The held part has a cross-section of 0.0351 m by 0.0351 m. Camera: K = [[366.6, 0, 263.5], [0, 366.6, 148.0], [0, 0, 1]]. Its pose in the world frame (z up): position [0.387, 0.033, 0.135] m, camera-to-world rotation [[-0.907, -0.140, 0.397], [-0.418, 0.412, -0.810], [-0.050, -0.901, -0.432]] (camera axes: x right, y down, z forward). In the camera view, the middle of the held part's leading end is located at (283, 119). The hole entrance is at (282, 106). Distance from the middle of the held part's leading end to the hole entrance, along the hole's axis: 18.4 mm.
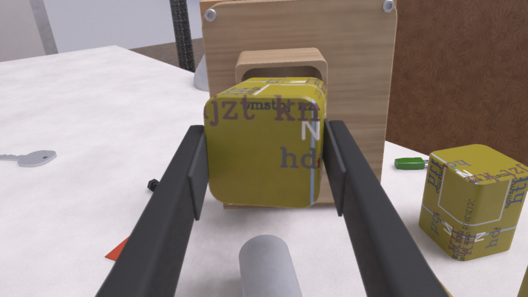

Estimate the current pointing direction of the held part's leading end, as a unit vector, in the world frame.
[0.23, -0.96, -0.15]

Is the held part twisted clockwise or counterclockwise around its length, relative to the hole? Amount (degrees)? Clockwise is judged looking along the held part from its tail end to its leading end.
Clockwise, 1°

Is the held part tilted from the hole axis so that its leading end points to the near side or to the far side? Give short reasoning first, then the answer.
Leading end at (283, 119)
30 mm back along its center line: (270, 139)
If it were straight, that would be at (287, 151)
The difference has a component of 13.1 px to the near side
At about 2.65 px/mm, that's 13.1 / 2.65 = 4.9 mm
Its tail end leans asin(4.9 / 30) = 9° that way, so its leading end points to the far side
So: Far side

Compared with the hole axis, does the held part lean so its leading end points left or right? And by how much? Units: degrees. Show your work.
Leading end at (283, 119)
30 mm back along its center line: (270, 139)
If it were straight, that would be at (287, 151)
The difference has a component of 15.2 px left
At about 2.93 px/mm, that's 15.2 / 2.93 = 5.2 mm
Its tail end leans asin(5.2 / 30) = 10° that way, so its leading end points right
So: Right, 10°

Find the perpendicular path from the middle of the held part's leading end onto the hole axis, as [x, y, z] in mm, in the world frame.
[-0.2, -0.1, -0.3]

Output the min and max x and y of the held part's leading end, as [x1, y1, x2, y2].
[242, 79, 325, 159]

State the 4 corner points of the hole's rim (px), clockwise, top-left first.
(240, 68), (322, 64), (321, 140), (245, 143)

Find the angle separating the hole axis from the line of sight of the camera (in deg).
19°

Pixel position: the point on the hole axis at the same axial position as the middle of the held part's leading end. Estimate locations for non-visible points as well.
(284, 120)

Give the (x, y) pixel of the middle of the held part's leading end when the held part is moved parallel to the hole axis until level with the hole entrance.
(281, 105)
